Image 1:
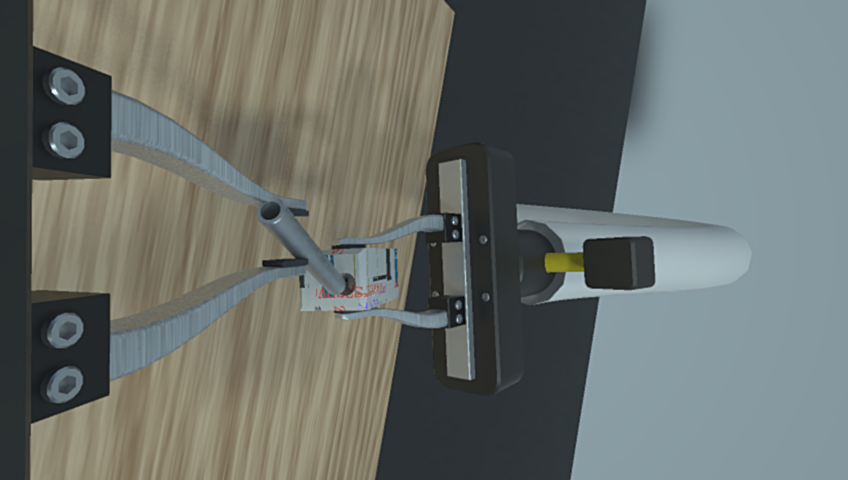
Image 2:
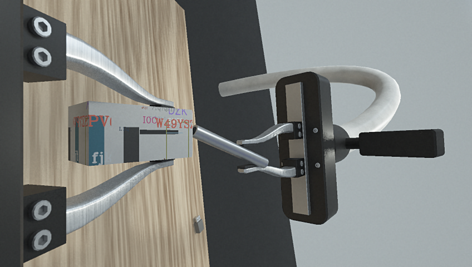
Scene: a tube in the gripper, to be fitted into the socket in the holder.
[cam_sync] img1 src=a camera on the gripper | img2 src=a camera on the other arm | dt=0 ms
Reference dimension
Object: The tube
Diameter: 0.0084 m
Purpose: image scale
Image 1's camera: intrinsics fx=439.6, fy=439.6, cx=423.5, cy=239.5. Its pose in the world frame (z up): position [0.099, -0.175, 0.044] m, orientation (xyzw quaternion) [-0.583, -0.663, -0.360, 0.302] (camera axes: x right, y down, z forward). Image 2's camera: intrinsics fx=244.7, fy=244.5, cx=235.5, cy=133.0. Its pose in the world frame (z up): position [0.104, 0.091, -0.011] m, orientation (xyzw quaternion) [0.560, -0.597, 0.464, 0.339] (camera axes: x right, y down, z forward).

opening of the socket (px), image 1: (345, 284)
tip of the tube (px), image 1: (335, 285)
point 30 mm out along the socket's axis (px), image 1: (314, 290)
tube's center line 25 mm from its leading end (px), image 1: (317, 264)
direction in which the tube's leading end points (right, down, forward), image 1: [0.08, 0.39, 0.92]
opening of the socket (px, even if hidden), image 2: (185, 130)
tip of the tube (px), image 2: (193, 130)
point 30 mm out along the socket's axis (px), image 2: (221, 130)
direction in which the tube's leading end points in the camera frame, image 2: [-0.72, -0.37, -0.59]
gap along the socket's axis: 6.8 mm
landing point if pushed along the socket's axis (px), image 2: (184, 130)
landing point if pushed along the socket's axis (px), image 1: (342, 283)
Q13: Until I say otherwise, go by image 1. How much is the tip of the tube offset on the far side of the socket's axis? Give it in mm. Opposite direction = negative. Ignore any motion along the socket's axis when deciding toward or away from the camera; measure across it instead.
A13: 1.3
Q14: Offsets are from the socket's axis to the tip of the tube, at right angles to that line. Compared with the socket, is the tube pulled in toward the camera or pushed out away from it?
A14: Pushed out
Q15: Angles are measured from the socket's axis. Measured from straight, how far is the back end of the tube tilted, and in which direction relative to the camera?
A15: 11°, toward the camera
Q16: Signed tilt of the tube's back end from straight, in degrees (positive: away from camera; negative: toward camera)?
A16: -11°
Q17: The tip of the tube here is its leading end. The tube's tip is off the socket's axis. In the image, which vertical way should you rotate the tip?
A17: Up
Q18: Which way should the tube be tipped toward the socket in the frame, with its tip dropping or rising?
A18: rising
